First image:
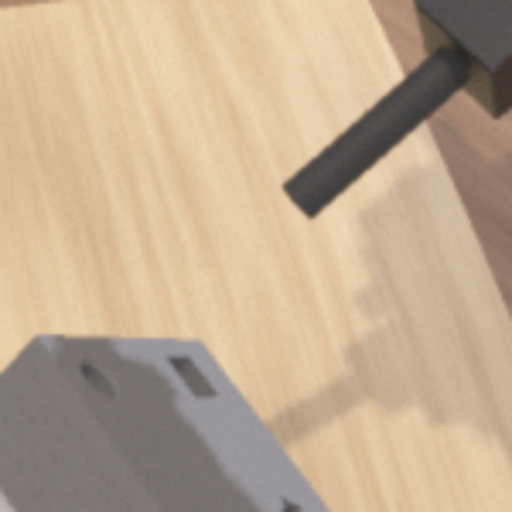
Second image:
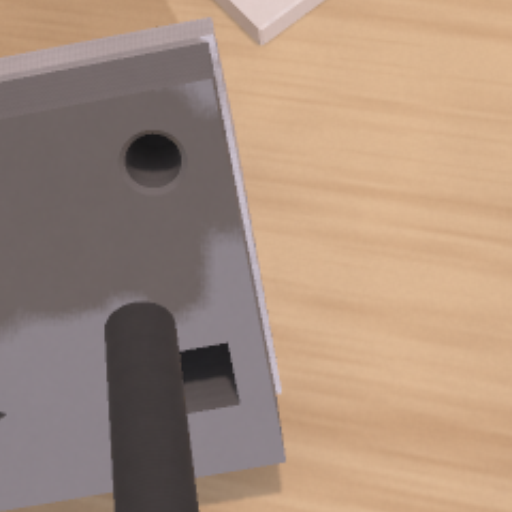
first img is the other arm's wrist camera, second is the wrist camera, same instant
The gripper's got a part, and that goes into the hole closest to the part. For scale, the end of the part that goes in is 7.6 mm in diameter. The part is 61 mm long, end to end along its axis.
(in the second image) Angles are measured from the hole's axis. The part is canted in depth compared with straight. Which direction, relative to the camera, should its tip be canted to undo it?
Away from the camera
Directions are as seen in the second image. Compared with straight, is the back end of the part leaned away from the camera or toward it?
Away from the camera
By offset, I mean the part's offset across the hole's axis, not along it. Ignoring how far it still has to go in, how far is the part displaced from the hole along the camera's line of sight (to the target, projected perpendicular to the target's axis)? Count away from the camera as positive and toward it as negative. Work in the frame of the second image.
+3.7 mm
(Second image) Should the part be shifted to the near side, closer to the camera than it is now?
Yes
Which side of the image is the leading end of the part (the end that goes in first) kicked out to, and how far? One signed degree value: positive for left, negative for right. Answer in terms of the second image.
6°
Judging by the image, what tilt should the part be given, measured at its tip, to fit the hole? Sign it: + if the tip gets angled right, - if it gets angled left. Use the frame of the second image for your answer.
6°
